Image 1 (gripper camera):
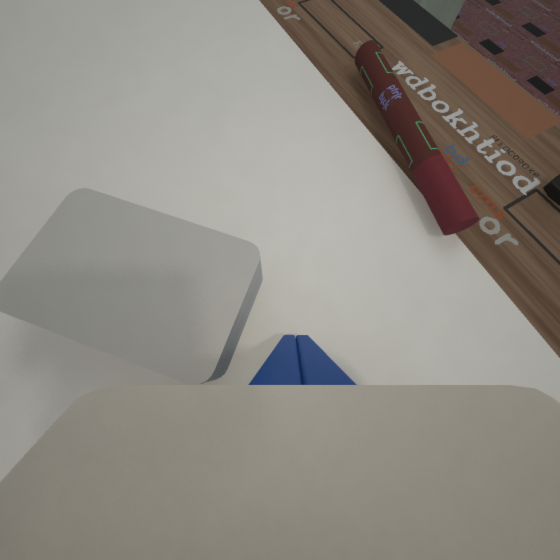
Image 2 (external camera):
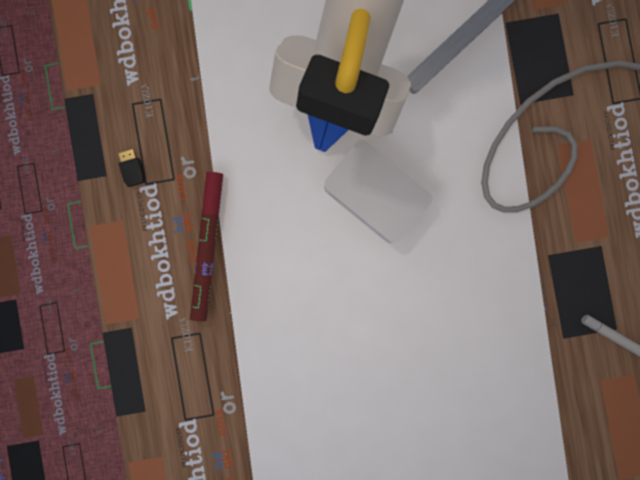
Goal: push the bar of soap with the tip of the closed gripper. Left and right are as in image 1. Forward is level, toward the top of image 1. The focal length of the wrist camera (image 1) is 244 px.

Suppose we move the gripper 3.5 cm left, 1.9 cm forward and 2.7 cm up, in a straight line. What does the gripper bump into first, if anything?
The bar of soap
